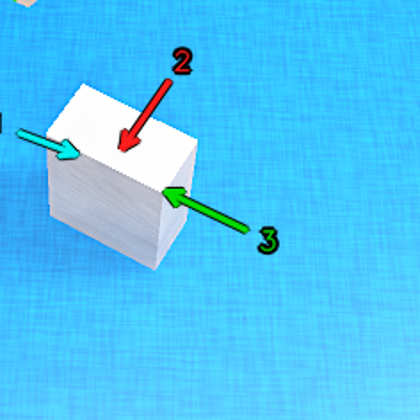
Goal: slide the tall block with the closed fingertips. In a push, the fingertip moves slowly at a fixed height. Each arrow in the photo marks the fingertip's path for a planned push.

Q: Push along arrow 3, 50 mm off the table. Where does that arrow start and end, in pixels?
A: From (245, 229) to (166, 191)

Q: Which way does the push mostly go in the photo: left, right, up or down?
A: left

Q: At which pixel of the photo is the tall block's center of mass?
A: (119, 180)

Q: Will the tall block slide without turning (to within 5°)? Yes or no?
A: Yes
